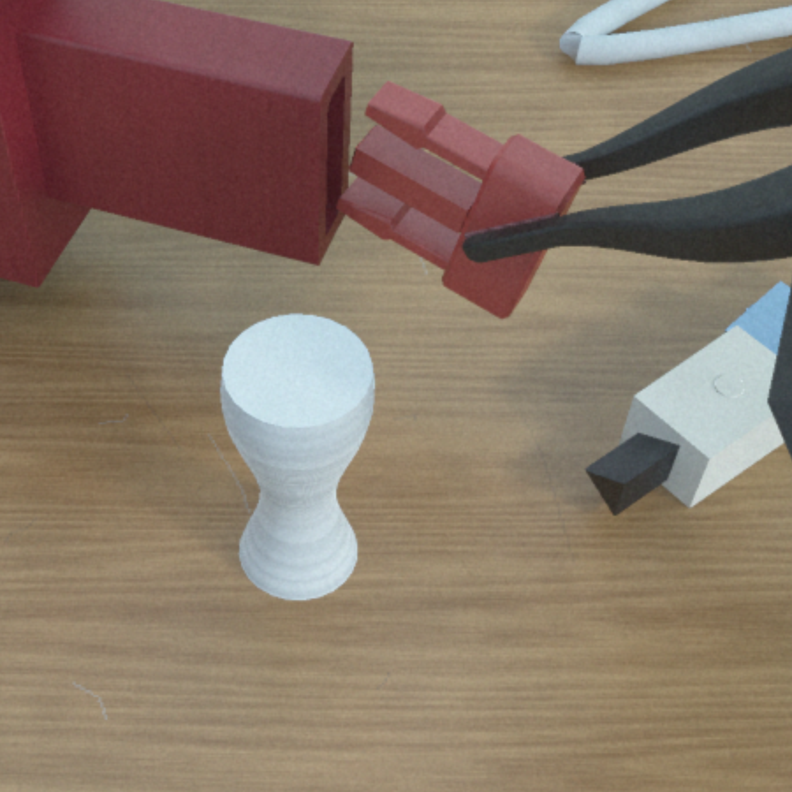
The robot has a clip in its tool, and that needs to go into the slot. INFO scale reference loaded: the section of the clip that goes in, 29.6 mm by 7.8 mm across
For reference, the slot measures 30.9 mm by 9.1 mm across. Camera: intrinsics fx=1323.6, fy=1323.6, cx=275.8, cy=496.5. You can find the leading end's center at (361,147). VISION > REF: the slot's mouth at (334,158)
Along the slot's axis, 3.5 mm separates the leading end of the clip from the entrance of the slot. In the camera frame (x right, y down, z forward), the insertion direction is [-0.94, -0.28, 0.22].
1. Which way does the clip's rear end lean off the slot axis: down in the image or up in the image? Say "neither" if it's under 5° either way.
Down

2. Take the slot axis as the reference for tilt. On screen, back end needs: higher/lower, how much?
Higher, 15°

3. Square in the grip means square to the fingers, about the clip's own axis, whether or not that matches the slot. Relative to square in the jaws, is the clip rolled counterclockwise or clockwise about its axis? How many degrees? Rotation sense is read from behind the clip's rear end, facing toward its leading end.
Counterclockwise, 1°

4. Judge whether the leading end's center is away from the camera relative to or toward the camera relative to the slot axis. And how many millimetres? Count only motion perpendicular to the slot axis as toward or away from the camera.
Away, 3.4 mm

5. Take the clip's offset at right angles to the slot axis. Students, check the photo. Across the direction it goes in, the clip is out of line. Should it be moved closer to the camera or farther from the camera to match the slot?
Closer

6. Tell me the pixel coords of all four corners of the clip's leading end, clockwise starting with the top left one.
(388,79), (355,186), (335,209), (367,103)

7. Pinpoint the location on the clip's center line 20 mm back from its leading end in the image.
(456,200)

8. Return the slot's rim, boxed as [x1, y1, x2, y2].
[325, 71, 345, 239]

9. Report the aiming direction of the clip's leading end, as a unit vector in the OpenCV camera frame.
[-0.84, -0.52, 0.14]

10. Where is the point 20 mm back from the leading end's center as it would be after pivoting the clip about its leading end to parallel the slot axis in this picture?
(467,171)
